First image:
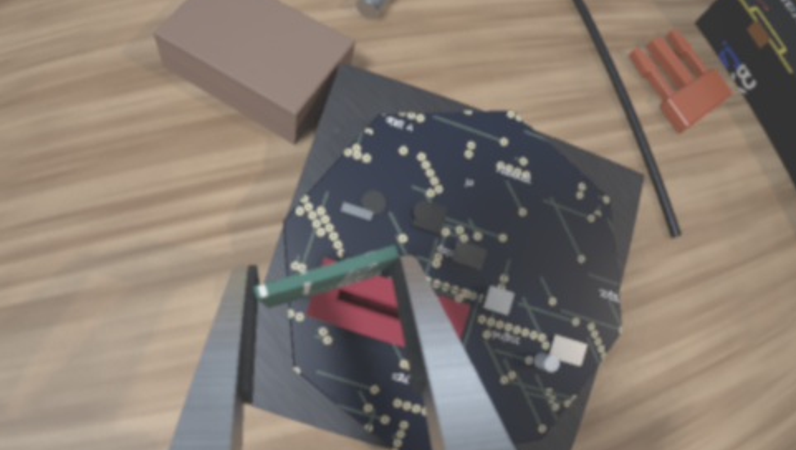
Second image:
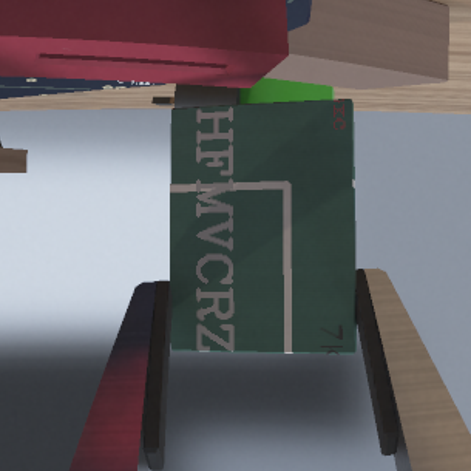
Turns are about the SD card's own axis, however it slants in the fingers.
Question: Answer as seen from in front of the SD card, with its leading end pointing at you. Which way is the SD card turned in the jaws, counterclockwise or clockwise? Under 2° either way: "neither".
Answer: clockwise
